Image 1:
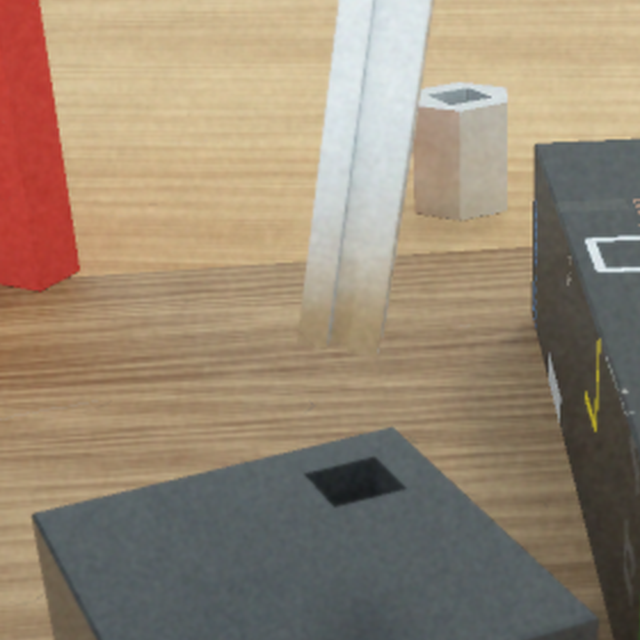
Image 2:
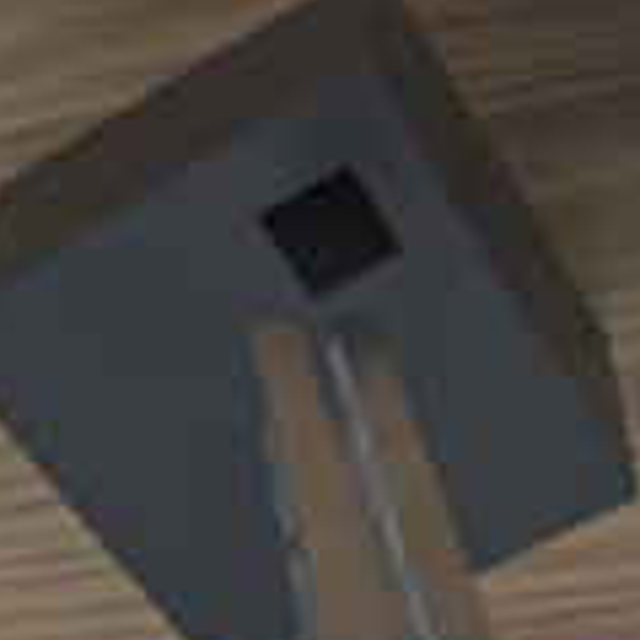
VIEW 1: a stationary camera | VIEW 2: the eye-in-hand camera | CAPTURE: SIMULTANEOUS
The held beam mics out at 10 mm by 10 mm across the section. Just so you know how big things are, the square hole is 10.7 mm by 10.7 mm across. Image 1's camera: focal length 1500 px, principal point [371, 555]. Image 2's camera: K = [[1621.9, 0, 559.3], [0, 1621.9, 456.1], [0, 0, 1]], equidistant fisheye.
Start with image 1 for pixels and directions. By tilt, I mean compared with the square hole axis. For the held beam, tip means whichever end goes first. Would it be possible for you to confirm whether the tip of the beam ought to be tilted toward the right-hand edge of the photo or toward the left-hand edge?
It ought to be tilted toward the right-hand edge.
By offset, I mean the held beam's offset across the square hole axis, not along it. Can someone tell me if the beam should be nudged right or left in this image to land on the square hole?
It should be nudged right.
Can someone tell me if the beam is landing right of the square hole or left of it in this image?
It's landing left of it.
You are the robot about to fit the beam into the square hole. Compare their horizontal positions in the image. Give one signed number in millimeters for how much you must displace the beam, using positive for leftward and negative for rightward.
-0.7 mm
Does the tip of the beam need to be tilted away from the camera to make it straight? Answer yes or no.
yes
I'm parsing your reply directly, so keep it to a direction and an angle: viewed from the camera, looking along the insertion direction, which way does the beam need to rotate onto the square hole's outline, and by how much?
counterclockwise 30.8°
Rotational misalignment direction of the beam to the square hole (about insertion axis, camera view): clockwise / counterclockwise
clockwise
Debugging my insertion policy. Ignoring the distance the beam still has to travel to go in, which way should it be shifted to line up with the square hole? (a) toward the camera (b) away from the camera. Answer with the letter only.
b
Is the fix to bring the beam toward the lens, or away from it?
Away from the lens, 2.5 mm.
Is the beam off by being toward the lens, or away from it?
Toward the lens, 2.5 mm.
